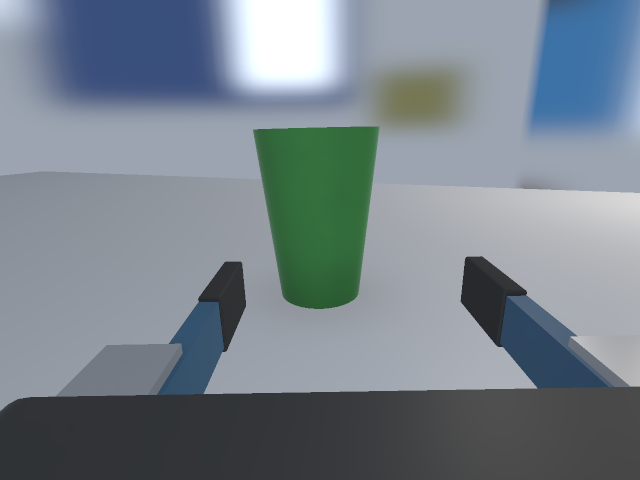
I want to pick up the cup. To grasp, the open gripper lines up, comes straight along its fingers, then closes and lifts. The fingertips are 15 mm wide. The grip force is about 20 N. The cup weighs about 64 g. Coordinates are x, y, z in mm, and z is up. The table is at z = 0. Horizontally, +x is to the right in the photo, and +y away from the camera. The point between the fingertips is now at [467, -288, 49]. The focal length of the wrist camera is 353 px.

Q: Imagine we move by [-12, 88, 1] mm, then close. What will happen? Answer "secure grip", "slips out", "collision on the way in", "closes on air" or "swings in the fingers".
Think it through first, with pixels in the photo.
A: Open fingertips: [255, 221] and [384, 218]
Their height above the table: 49 mm
Way in: clear.
The fingers overlap it by 22 mm from their tips.
Width at the pads: 58 mm
Once gripped, the pads press on it about 20° from head-on.
Weight: about 64 g
Center of mass: [318, 217]
The pads can hold that.
Answer: secure grip

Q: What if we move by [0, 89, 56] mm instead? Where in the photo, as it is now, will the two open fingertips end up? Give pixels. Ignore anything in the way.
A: [269, 121] and [408, 118]

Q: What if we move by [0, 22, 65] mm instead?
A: [241, 89] and [455, 83]

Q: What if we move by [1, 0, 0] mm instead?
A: [246, 284] and [463, 279]

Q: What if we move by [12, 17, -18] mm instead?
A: [285, 306] and [471, 302]

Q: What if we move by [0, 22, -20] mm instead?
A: [259, 305] and [437, 301]

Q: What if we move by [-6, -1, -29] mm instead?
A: [234, 358] and [439, 355]

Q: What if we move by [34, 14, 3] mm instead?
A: [339, 259] and [538, 255]
